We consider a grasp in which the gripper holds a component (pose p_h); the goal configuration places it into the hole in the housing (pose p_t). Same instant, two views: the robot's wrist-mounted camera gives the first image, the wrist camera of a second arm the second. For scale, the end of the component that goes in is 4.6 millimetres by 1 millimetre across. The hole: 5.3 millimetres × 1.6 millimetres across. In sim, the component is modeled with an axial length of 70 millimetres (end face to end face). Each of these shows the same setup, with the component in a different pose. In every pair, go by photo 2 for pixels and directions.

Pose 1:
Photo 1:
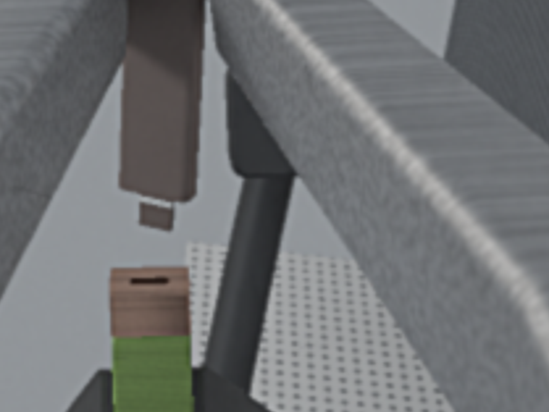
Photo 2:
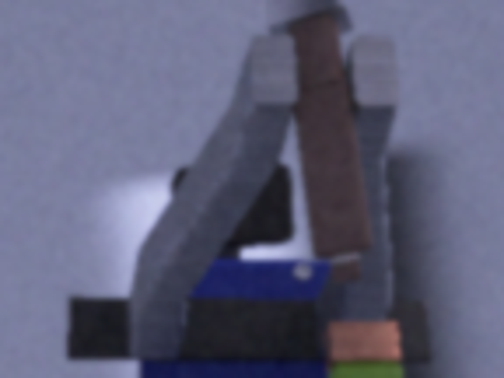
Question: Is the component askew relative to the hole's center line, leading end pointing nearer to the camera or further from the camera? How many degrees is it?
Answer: further, 5°
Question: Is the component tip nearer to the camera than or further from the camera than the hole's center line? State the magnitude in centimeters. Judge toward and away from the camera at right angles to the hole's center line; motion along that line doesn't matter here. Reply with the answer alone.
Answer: further, 0.07 cm
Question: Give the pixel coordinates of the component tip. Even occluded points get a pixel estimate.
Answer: (347, 281)
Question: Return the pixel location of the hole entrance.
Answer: (359, 328)
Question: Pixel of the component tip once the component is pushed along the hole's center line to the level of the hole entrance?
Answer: (351, 330)
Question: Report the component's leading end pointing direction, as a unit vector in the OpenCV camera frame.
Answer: [0.09, 0.96, -0.26]

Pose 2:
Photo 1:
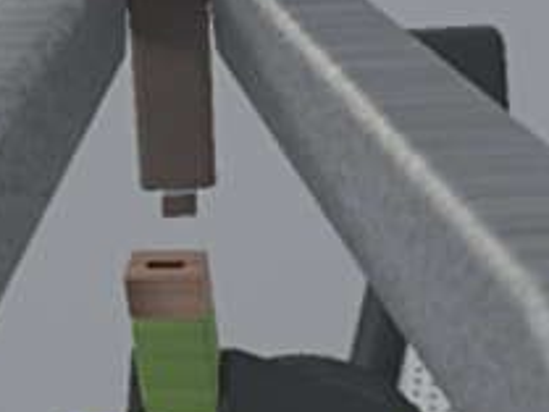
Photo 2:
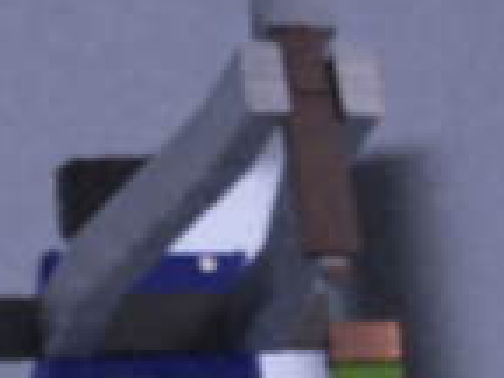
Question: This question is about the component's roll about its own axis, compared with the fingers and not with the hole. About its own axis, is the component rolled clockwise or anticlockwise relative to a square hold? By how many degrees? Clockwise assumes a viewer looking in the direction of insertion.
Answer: 0°
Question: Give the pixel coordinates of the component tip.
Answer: (336, 284)
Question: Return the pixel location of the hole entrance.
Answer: (359, 328)
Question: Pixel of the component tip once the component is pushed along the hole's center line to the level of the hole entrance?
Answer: (340, 329)
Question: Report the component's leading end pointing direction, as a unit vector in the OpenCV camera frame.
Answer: [0.10, 0.94, -0.33]

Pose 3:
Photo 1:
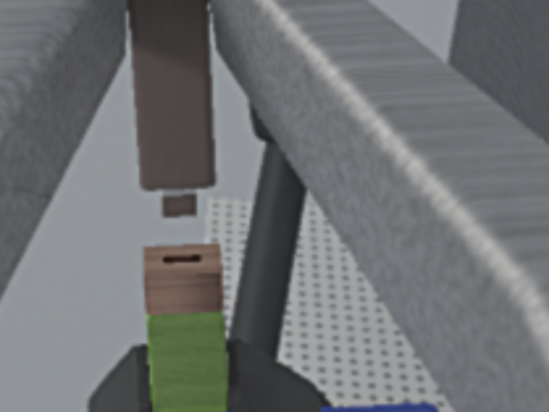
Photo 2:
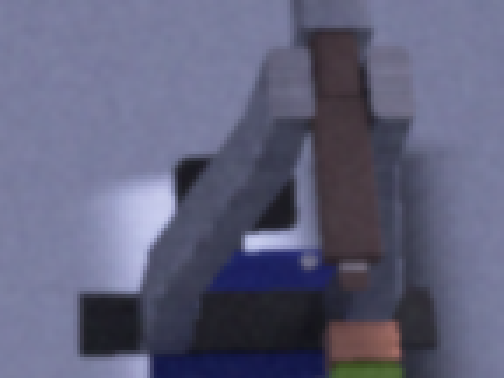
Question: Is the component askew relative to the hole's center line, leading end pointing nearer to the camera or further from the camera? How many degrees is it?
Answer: 0°
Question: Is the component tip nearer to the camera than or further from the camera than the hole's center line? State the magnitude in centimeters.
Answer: 0.00 cm
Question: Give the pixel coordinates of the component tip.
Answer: (355, 289)
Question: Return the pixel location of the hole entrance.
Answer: (359, 328)
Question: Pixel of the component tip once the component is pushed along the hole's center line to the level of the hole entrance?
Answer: (359, 328)
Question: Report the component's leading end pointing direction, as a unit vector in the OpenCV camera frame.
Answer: [0.03, 0.94, -0.33]

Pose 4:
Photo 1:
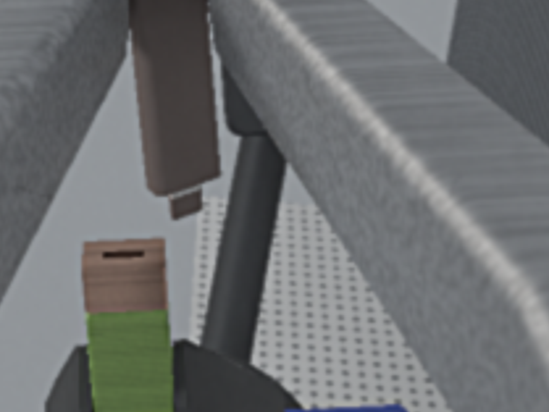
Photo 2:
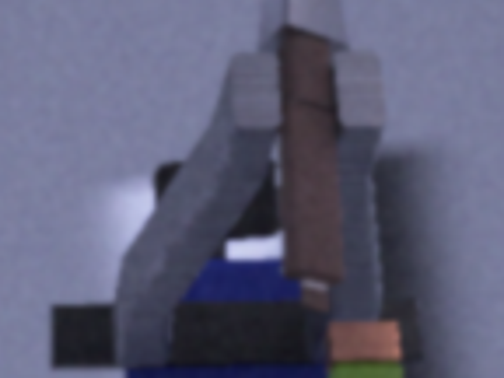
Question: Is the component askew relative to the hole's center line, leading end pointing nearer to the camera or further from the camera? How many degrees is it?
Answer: nearer, 1°
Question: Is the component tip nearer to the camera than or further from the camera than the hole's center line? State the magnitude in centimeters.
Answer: nearer, 0.90 cm
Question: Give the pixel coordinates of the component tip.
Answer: (315, 309)
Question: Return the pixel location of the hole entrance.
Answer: (359, 328)
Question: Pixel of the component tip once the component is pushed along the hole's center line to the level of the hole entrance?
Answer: (315, 314)
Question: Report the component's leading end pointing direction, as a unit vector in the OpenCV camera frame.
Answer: [-0.01, 0.94, -0.33]

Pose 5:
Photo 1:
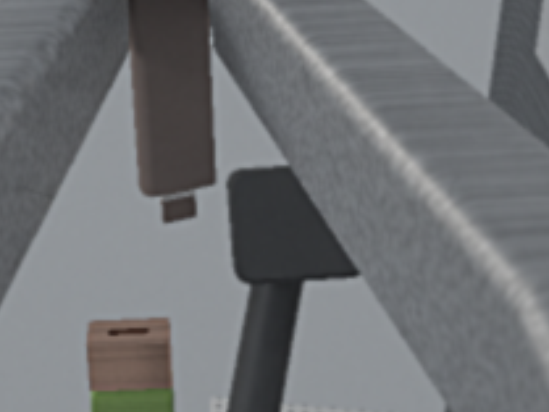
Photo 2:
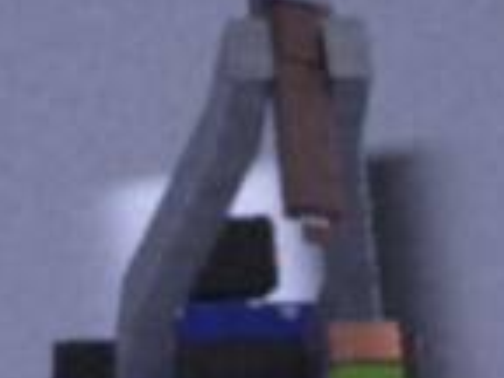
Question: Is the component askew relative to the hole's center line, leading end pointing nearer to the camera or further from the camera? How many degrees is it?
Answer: nearer, 8°
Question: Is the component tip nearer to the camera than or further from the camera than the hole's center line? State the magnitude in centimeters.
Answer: nearer, 0.87 cm
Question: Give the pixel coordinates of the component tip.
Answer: (316, 243)
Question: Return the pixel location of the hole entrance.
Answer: (359, 328)
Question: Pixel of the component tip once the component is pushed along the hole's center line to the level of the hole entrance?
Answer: (322, 314)
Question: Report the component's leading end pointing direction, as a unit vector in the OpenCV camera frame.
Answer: [0.03, 0.89, -0.45]
